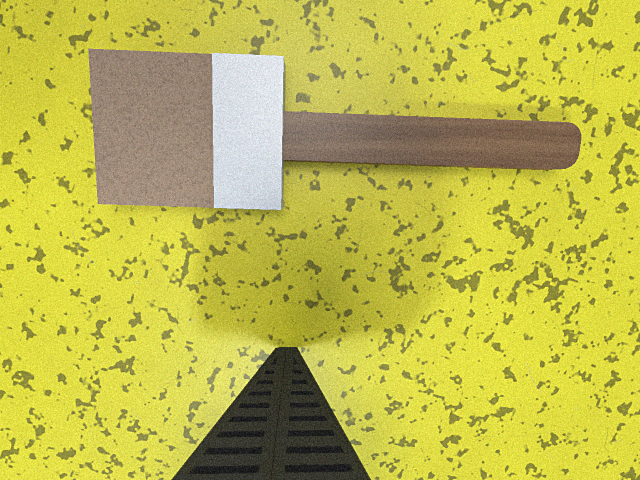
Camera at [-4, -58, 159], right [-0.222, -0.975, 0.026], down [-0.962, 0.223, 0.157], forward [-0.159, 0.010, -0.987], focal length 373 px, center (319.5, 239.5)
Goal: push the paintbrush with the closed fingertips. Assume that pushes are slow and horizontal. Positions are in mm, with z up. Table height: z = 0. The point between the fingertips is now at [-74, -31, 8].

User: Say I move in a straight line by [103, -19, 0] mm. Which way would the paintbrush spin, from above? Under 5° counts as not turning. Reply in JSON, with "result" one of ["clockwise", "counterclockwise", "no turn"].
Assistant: {"result": "clockwise"}

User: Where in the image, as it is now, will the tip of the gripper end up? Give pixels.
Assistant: [271, 101]
